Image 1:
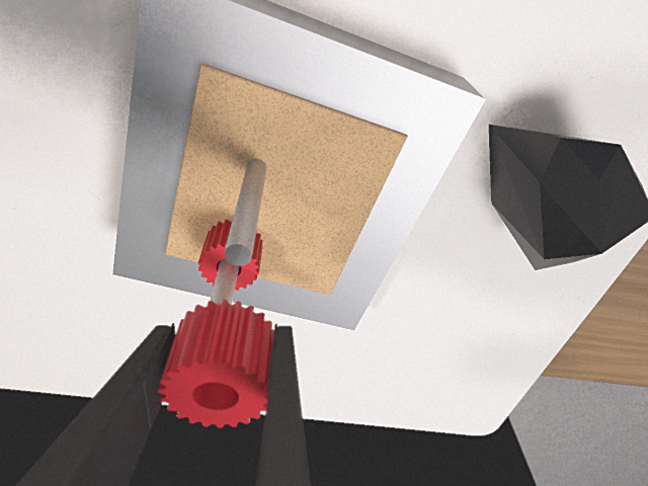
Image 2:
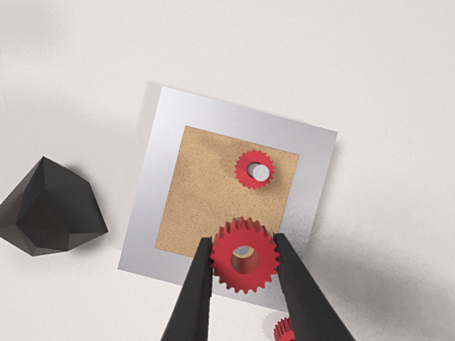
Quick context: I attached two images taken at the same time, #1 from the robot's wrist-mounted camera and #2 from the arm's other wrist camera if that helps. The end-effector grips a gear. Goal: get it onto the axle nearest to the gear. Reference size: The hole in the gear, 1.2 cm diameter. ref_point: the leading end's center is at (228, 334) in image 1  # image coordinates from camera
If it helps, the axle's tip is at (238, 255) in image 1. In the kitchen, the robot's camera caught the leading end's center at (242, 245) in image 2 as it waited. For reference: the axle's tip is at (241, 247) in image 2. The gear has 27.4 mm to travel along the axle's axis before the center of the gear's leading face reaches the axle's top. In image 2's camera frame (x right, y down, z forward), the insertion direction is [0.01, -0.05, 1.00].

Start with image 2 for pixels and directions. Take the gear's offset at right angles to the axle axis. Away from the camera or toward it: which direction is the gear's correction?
Away from the camera.
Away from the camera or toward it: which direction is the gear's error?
Toward the camera.
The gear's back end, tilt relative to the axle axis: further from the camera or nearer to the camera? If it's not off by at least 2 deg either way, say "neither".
neither
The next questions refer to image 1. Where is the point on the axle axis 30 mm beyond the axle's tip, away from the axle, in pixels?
(224, 319)
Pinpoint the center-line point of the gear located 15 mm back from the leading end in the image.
(219, 376)
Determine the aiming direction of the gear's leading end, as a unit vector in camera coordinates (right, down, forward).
[-0.03, -0.59, 0.81]
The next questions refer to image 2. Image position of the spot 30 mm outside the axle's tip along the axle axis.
(243, 265)
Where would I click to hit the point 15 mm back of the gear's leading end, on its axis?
(244, 255)
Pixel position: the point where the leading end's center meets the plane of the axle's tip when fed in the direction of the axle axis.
(240, 232)
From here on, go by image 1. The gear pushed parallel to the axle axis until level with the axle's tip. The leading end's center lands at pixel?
(239, 275)
